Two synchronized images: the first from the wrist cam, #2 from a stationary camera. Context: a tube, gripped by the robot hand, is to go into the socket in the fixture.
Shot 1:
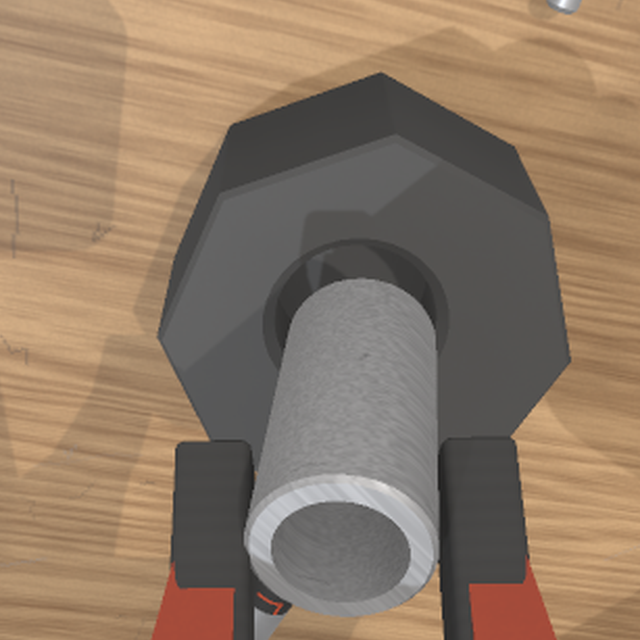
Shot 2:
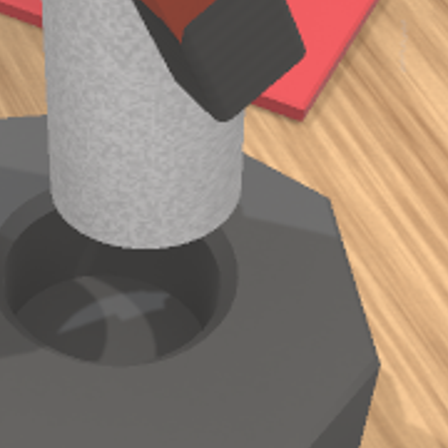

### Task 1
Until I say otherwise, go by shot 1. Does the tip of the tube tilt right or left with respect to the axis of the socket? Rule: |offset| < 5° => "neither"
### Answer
Right
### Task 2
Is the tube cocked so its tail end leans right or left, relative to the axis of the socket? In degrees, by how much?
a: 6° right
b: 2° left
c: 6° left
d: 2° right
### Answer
c
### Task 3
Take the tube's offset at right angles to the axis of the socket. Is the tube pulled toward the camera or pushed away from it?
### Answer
pulled
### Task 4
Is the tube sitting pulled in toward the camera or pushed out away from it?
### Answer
Pulled in toward the camera, 4.1 mm.
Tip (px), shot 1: (361, 347)
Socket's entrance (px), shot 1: (355, 327)
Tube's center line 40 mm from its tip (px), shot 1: (344, 515)
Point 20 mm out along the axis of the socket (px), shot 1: (362, 394)
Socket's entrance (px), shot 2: (112, 268)
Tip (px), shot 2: (145, 184)
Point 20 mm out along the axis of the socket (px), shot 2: (120, 158)
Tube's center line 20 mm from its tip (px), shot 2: (145, 53)
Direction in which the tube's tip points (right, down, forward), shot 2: [0.07, 0.72, 0.69]
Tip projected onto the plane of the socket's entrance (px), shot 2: (139, 255)
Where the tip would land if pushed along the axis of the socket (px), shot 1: (357, 305)
